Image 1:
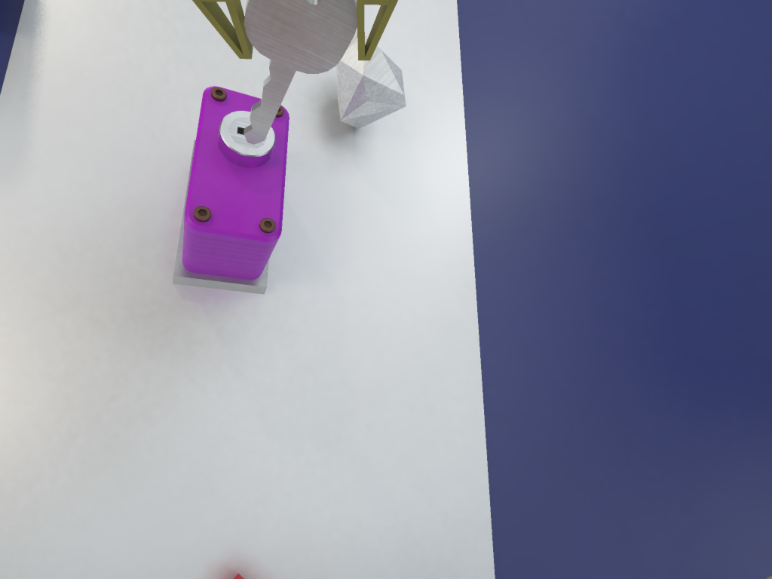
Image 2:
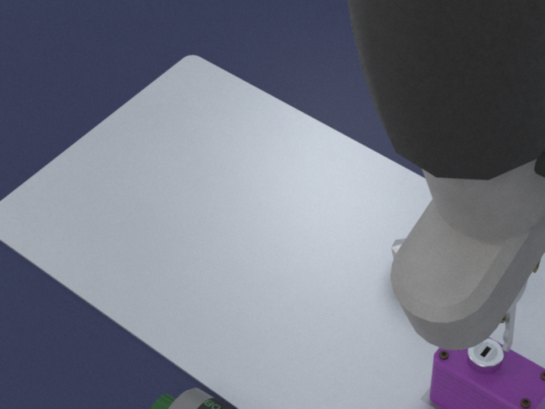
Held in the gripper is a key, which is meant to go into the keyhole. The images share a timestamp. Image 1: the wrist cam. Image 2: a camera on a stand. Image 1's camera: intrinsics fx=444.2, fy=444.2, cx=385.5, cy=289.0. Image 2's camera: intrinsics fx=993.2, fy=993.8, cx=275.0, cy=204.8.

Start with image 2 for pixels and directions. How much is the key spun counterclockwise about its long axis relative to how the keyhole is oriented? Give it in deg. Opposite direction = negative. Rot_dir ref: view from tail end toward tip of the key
0
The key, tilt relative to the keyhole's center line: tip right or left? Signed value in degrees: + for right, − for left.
+4
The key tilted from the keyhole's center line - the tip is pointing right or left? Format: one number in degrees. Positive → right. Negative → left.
+4
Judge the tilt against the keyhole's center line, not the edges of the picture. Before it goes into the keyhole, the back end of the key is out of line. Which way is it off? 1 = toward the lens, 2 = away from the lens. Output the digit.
2
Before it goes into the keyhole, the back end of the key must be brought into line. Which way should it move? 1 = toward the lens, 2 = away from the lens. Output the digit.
1
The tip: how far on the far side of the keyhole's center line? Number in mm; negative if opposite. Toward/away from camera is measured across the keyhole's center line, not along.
-4.2
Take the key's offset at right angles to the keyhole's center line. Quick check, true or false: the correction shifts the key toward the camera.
False
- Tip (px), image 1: [250, 140]
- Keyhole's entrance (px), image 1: [248, 132]
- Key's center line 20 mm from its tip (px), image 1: [270, 95]
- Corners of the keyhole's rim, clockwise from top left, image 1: [237, 126], [259, 132], [258, 138], [237, 133]
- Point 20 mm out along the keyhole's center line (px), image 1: [257, 93]
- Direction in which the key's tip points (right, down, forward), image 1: [-0.51, 0.41, 0.76]
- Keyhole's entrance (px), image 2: [485, 351]
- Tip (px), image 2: [506, 350]
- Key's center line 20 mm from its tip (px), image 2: [509, 322]
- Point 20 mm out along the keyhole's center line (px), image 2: [489, 329]
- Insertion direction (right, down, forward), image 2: [0.05, 0.69, 0.72]
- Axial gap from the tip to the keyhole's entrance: 11.0 mm
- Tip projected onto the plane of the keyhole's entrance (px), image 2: [504, 362]
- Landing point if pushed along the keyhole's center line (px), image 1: [246, 159]
